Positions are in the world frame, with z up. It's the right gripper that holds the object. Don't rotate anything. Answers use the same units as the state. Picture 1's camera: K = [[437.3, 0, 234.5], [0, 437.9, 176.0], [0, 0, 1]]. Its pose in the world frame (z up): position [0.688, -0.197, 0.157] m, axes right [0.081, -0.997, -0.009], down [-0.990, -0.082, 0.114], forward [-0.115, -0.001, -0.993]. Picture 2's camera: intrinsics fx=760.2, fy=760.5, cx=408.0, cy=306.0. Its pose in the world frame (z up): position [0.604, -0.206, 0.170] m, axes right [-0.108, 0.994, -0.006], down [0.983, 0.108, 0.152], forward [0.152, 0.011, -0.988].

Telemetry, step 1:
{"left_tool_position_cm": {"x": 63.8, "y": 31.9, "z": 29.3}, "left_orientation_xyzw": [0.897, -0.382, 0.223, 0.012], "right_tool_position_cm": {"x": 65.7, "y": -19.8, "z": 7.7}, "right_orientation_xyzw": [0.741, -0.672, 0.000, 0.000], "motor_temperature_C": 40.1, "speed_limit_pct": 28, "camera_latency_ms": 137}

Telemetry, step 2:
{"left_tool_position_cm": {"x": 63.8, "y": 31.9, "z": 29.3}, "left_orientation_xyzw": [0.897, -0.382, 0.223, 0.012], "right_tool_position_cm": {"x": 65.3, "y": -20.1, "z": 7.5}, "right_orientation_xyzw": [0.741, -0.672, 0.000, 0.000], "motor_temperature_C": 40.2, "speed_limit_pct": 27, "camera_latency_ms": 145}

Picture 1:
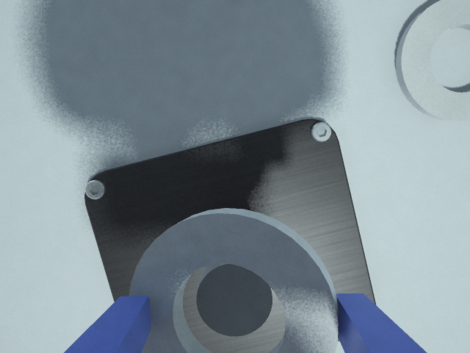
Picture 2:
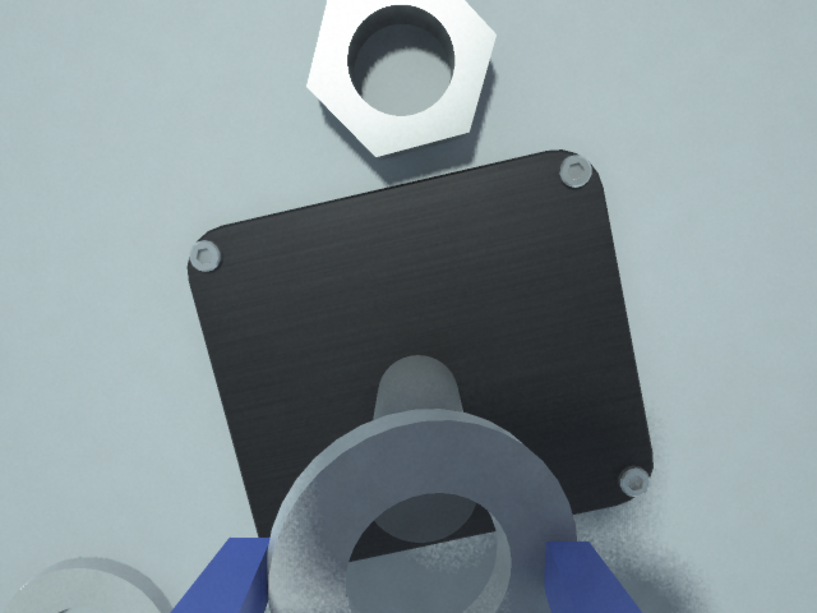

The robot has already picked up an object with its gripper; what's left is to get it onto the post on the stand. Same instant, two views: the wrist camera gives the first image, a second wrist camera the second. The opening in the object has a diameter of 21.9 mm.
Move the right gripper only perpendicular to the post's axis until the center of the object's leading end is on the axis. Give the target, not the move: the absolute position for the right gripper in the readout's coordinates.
{"x": 64.9, "y": -20.1, "z": 7.5}
